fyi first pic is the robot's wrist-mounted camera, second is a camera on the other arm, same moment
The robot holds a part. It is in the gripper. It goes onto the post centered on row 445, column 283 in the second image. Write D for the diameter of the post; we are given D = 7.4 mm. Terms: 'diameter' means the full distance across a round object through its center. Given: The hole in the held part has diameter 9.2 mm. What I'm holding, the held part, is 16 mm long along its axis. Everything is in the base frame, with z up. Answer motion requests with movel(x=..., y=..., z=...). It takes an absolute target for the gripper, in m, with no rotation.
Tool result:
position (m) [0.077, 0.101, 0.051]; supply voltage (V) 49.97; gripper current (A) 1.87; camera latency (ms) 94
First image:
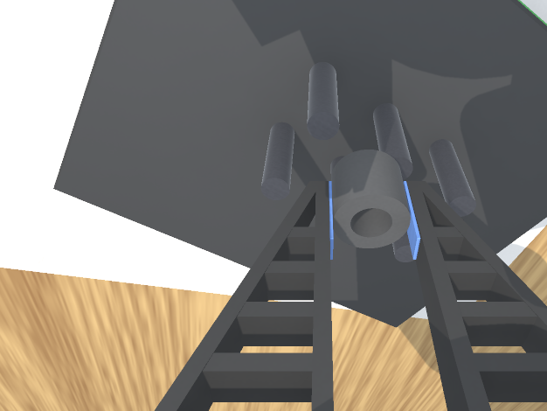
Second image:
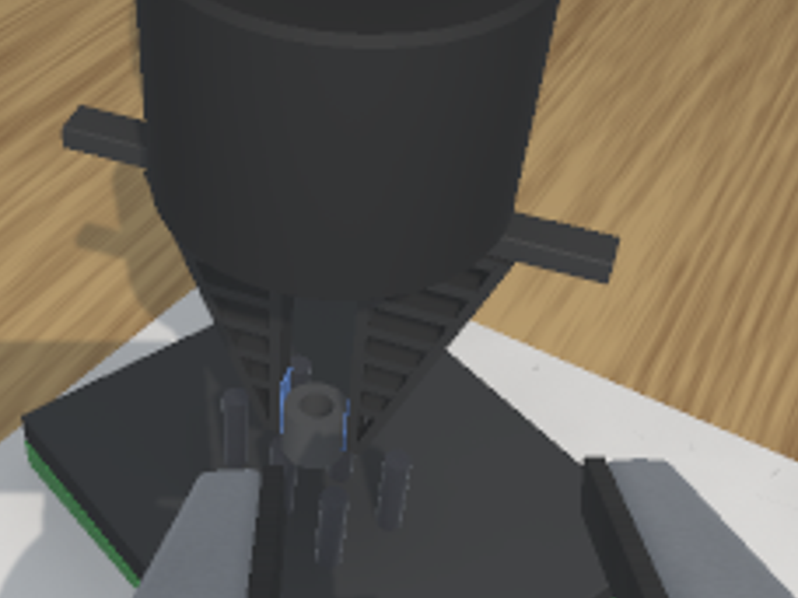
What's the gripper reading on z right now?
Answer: 0.051
